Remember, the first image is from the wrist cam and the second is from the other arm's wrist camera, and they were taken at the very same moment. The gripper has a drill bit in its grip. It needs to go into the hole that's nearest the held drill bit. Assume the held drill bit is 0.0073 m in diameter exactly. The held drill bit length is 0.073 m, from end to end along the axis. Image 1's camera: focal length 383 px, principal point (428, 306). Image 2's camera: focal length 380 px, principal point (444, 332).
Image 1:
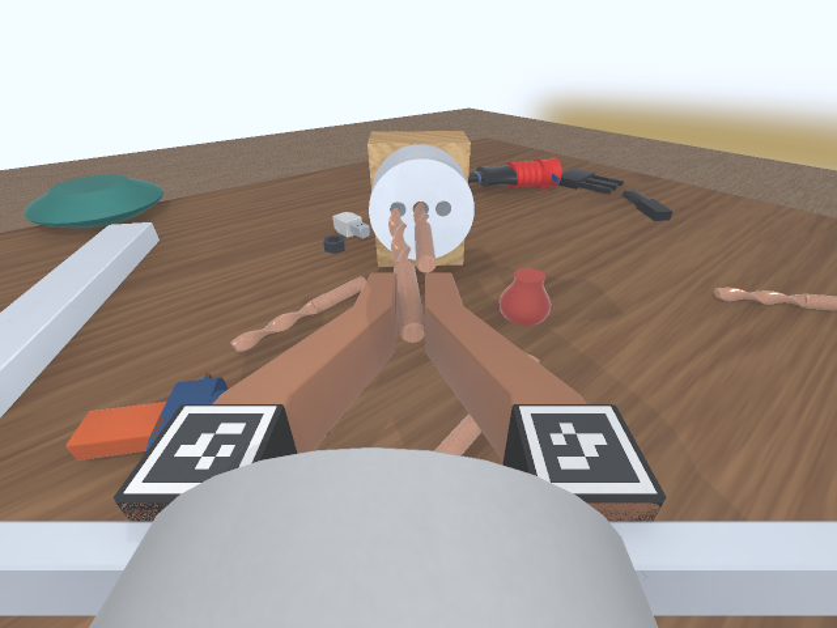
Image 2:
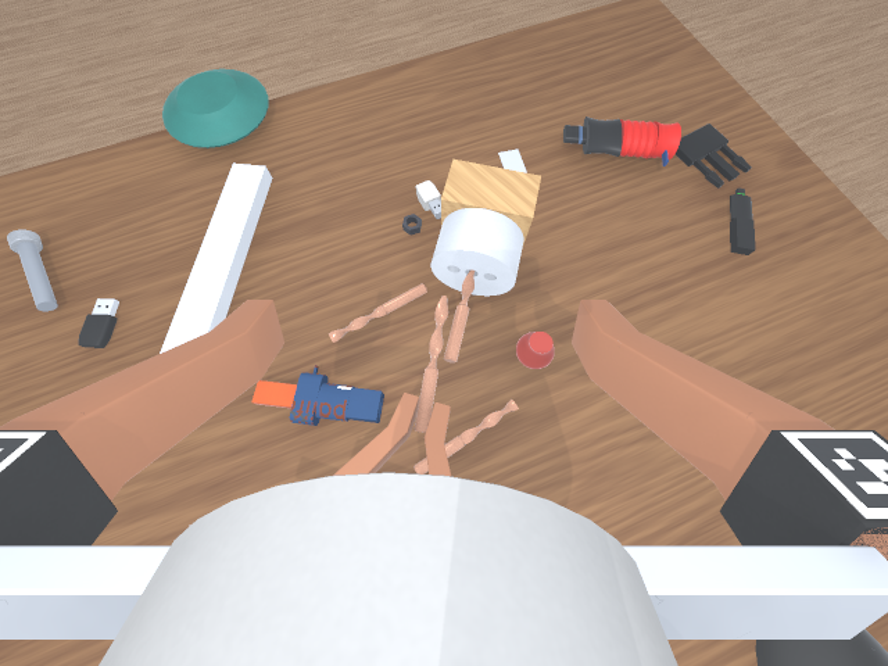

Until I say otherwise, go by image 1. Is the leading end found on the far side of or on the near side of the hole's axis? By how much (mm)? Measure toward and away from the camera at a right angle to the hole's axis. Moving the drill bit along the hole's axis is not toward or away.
near side, 5.6 mm

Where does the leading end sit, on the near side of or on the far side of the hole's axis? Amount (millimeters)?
near side, 5.6 mm

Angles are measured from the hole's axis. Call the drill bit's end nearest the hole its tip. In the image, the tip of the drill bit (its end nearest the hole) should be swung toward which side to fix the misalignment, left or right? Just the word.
right

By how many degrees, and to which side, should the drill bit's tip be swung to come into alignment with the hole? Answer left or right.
5 degrees, right

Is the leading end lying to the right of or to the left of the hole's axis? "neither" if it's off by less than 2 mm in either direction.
neither

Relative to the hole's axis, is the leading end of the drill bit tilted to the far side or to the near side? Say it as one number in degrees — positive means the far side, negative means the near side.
-4
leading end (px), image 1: (396, 215)
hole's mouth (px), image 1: (398, 209)
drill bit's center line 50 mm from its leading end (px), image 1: (406, 286)
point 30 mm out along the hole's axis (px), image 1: (397, 236)
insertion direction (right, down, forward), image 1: [-0.05, -0.58, 0.82]
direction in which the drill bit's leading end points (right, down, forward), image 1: [-0.13, -0.63, 0.77]
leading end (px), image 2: (444, 297)
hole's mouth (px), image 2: (453, 269)
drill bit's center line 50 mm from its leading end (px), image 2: (428, 387)
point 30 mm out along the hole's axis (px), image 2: (441, 315)
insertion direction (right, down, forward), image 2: [0.24, -0.91, 0.33]
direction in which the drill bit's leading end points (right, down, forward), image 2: [0.16, -0.95, 0.27]
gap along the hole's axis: 21.7 mm
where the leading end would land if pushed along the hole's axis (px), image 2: (453, 264)
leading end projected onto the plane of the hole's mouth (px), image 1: (396, 198)

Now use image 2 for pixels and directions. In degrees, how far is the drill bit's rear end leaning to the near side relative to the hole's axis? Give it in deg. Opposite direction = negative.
-4

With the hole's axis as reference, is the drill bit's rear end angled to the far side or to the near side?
far side
